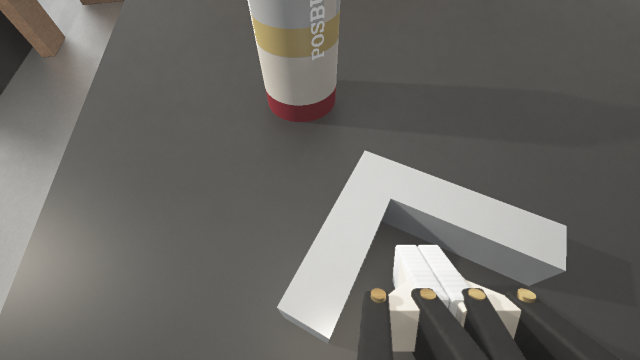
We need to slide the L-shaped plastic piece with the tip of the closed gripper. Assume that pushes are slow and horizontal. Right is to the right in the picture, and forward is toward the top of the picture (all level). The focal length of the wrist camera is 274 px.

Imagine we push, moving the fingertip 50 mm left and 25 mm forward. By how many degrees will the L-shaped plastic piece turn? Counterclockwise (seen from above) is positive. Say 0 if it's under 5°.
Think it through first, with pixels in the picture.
The push goes from (414, 263) to (299, 211).
In the picture, it goes mostly left.
The center of mass is at (402, 230). Projected to the push's height, it's at (405, 224).
The push's line passes below the center of mass.
Pushing left, below the center of mass, turns it clockwise.
Answer: -27
